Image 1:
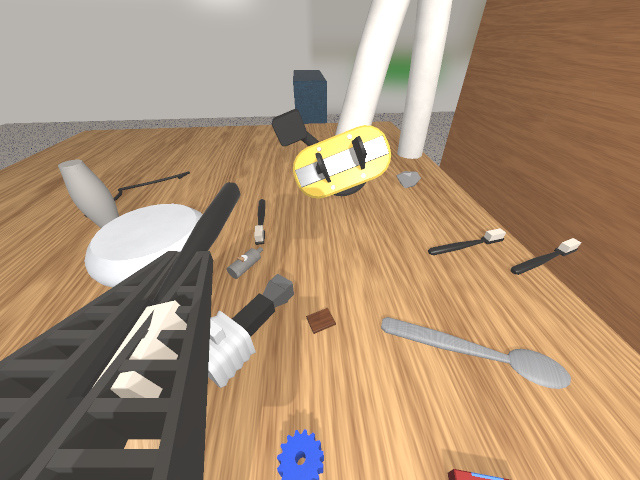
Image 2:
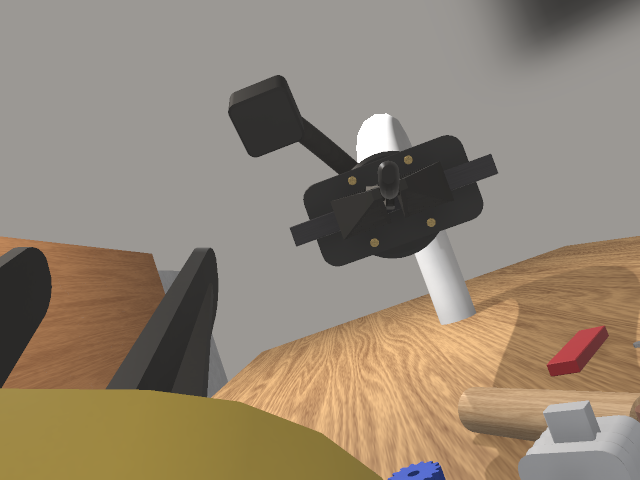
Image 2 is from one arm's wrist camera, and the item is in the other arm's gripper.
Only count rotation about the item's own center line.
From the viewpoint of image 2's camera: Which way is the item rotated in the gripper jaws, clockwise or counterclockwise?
Clockwise
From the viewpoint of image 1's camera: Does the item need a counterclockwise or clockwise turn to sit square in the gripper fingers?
Clockwise
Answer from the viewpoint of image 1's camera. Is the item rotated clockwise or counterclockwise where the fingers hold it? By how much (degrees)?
Counterclockwise, 17°
